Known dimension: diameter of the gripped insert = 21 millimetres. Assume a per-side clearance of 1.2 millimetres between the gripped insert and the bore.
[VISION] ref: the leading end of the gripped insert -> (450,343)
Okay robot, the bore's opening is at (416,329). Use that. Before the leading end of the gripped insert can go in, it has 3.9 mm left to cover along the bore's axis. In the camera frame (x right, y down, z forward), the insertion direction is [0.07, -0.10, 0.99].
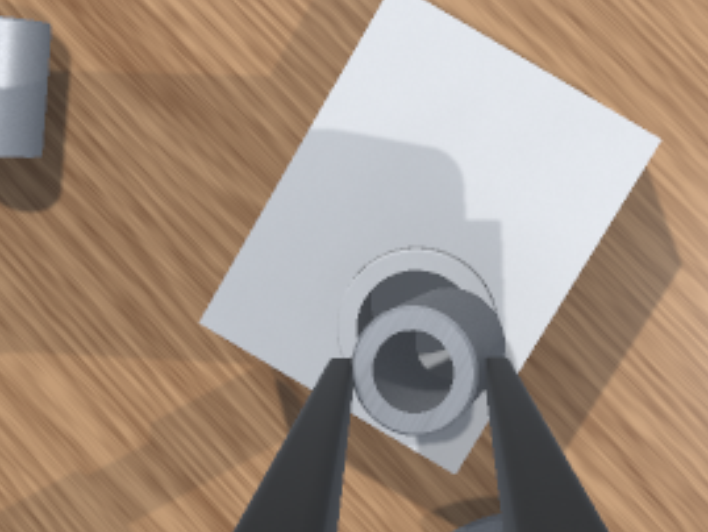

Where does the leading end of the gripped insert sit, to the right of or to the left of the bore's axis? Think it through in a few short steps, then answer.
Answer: Tip at (450,343), bore at (416,329)
Gap along the axis ≈ 3.9 mm
Pushed straight in, it lands at (450,338)
Its miss has a component of 34.0 px to the right
Scale that way ≈ 5.21 px/mm
Offset = 34.0 / 5.21 = 6.5 mm
Answer: Right

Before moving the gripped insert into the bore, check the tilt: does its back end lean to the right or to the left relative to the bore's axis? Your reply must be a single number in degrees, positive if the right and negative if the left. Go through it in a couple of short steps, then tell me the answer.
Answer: Tip at (450,343)
30 mm back along its center line: (415,369)
If it were straight, that would be at (444,390)
The difference has a component of 29.4 px to the left
At about 6.19 px/mm, that's 29.4 / 6.19 = 4.7 mm
Its back end leans asin(4.7 / 30) = 9° that way, so its tip points to the right
Answer: -9

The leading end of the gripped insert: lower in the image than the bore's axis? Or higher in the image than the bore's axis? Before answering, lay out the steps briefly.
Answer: Tip at (450,343), bore at (416,329)
Gap along the axis ≈ 3.9 mm
Pushed straight in, it lands at (450,338)
Its miss has a component of 7.8 px toward the bottom of the picture
Scale that way ≈ 5.11 px/mm
Offset = 7.8 / 5.11 = 1.5 mm
Answer: Lower

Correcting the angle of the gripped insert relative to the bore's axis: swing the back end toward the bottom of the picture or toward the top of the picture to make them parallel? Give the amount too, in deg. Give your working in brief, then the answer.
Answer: Tip at (450,343)
30 mm back along its center line: (415,369)
If it were straight, that would be at (444,390)
The difference has a component of 18.8 px toward the top of the picture
At about 6.06 px/mm, that's 18.8 / 6.06 = 3.1 mm
Its back end leans asin(3.1 / 30) = 6° that way, so its tip points toward the bottom of the picture
Answer: Down, 6 degrees

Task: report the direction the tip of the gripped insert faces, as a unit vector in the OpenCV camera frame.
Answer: [0.23, 0.01, 0.97]
